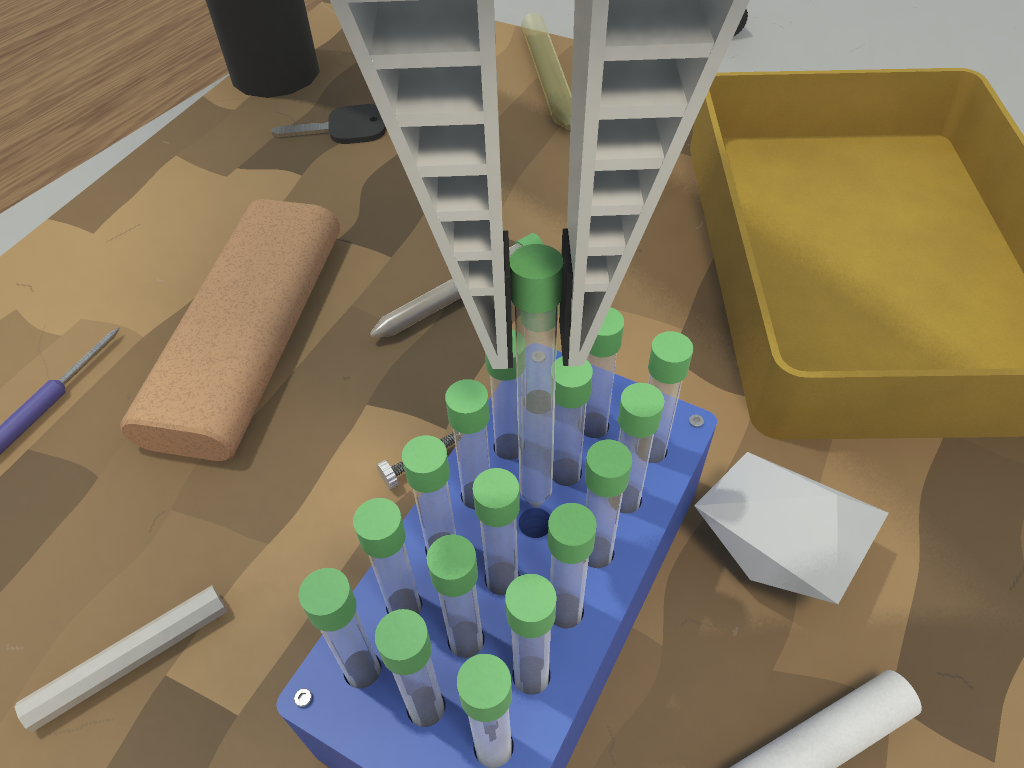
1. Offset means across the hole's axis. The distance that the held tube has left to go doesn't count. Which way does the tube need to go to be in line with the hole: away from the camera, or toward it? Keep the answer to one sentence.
It needs to go away from the camera.
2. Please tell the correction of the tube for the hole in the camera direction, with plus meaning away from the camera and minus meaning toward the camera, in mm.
+0.8 mm
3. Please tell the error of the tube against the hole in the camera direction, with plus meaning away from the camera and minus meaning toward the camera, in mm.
-0.8 mm
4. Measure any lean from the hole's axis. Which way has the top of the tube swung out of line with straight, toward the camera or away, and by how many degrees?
Away from the camera, 3°
